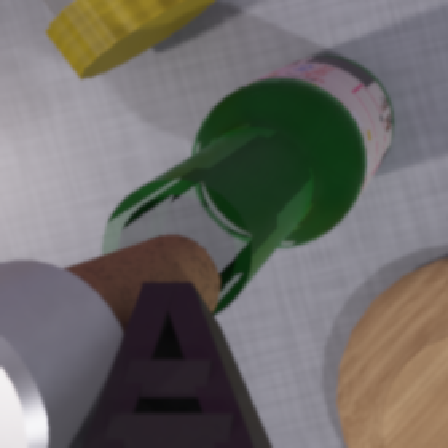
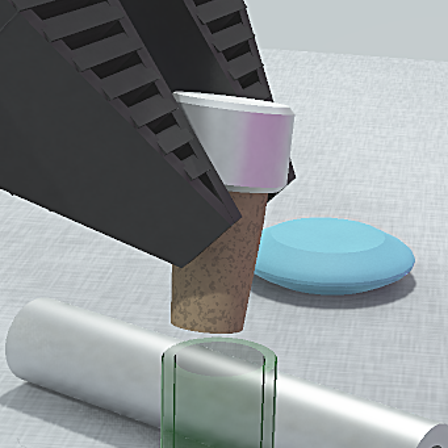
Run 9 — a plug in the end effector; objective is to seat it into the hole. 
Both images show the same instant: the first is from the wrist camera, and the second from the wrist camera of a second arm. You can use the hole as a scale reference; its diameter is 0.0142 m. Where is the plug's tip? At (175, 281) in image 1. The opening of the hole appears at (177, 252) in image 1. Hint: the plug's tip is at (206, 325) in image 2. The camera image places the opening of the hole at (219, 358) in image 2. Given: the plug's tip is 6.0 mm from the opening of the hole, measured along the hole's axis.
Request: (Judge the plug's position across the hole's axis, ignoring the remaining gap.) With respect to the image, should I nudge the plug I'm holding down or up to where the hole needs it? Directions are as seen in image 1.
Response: up
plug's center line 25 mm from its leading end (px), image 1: (20, 372)
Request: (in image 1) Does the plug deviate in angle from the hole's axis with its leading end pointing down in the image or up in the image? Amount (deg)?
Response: down, 1 degree
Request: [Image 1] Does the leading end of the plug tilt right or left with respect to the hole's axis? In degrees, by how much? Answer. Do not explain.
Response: right, 11 degrees
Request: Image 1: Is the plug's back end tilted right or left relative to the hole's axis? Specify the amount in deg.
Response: left, 11 degrees
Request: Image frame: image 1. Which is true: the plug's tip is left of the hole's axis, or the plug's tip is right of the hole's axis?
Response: right
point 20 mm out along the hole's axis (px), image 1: (105, 314)
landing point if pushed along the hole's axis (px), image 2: (206, 361)
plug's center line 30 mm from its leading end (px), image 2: (227, 133)
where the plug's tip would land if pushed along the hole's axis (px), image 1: (193, 264)
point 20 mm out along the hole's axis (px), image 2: (222, 238)
